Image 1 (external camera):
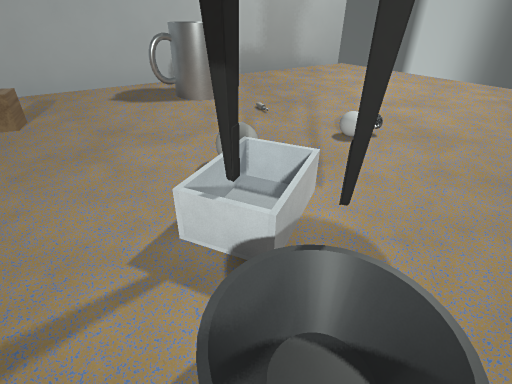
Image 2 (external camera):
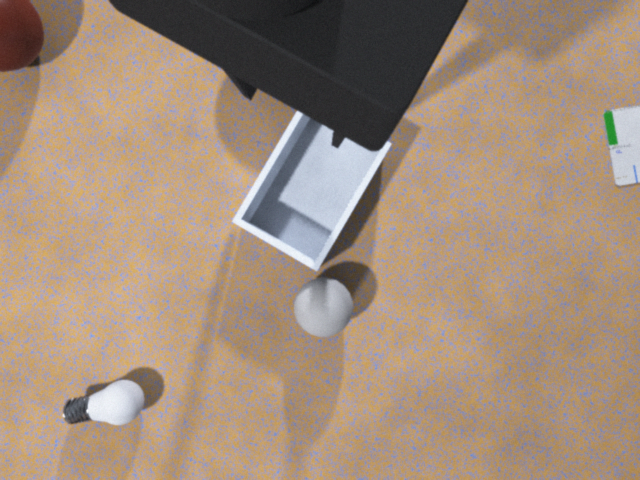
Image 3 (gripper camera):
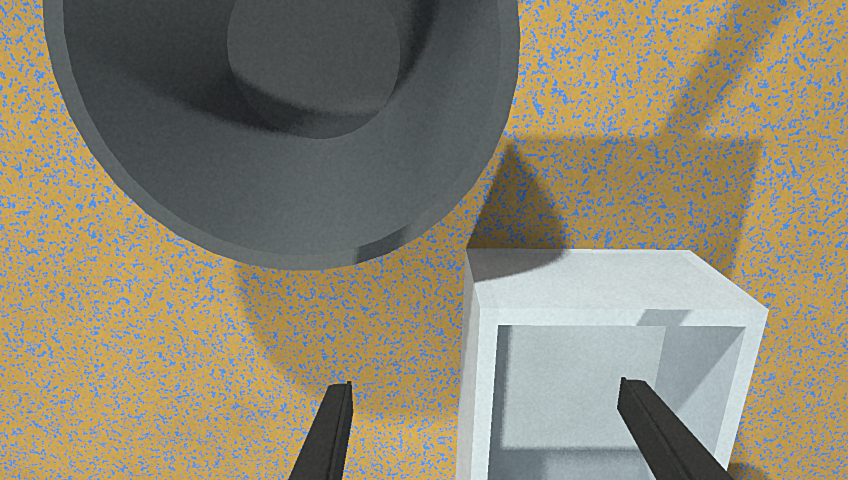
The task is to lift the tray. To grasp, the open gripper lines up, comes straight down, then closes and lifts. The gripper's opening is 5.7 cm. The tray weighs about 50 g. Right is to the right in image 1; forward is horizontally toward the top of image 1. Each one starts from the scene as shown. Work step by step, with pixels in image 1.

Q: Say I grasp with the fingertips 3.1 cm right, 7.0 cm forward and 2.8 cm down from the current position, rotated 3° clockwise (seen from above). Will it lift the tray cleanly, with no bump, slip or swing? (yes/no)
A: Open fingertips: (281, 168) and (352, 183)
Their height above the table: 1.3 cm
Way in: a finger hits the tray at (281, 142).
Answer: no

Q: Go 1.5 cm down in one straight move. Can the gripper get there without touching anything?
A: Path of the gripper's tip: (285, 189) to (283, 213)
Height above the table: 4.0 cm to 2.5 cm
Nothing is in the way.
Answer: Yes

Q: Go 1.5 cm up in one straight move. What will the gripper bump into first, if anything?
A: Path of the gripper's tip: (285, 189) to (287, 162)
Height above the table: 4.0 cm to 5.6 cm
Nothing is in the way.
Answer: Nothing
